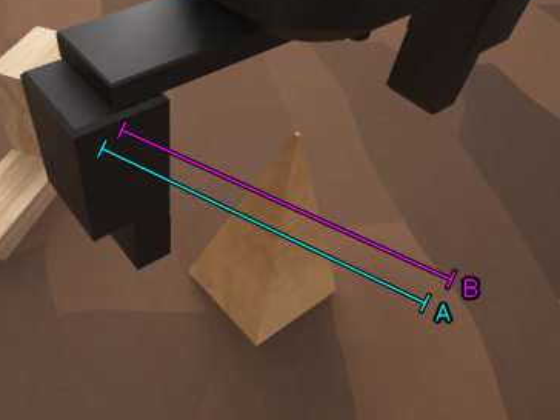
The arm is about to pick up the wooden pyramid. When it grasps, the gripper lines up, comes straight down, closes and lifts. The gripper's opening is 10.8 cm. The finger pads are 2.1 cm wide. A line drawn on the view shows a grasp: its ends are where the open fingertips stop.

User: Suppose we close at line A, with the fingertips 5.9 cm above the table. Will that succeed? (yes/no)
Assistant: no
